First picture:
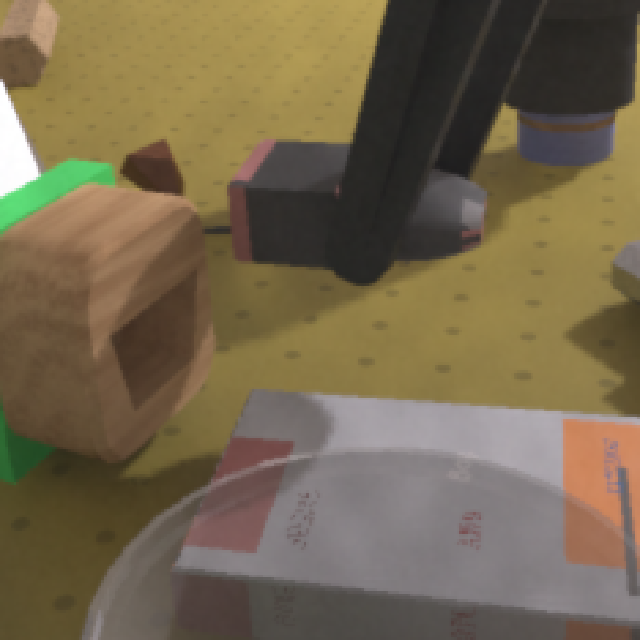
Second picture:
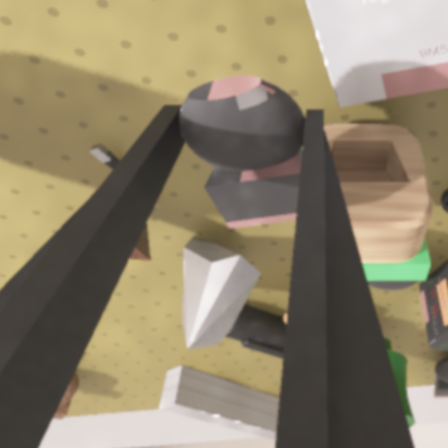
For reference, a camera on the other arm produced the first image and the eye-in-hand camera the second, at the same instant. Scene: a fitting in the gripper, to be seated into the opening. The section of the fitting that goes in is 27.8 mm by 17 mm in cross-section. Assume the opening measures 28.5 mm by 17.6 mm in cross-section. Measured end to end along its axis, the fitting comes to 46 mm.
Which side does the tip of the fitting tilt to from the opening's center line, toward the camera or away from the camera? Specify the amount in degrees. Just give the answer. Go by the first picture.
toward, 15°
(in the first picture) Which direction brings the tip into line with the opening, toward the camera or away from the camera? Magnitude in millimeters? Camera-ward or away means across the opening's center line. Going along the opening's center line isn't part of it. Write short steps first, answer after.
The first picture: tip at (245, 201), opening at (160, 342)
The second picture: tip at (278, 199), opening at (364, 160)
Let g be the gap along the axis, d the offset away from the first picture's camera, and s the offset downward in the first picture
s ≈ -29.3 mm
In the first picture it looks 9.8 mm out along the axis: 0.85 g + 0.52 d + 0.04 s = 9.8
In the second picture it looks -24.4 mm across the axis (right is positive): -0.94 d + 0.33 s = -24.4
Solving: g = 3.3 mm, d = 15.7 mm
Answer: toward, 15.7 mm
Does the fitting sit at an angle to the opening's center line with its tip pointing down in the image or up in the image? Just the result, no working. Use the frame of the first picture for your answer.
down
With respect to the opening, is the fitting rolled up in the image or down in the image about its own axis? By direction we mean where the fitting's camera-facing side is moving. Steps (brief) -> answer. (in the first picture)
Across its tip, its midline runs from (244, 163) to (246, 239)
Matched to the opening, that would run from (243, 163) to (246, 238)
So it's rolled about 2° up in the image
Answer: up
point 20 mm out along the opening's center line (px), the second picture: (370, 119)
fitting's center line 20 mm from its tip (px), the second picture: (257, 155)
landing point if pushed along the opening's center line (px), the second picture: (278, 205)
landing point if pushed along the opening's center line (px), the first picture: (229, 199)
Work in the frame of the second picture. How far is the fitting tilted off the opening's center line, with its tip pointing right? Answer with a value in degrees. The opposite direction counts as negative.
15
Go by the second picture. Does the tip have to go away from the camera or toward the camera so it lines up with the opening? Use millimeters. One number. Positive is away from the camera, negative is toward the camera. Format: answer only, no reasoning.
19.2
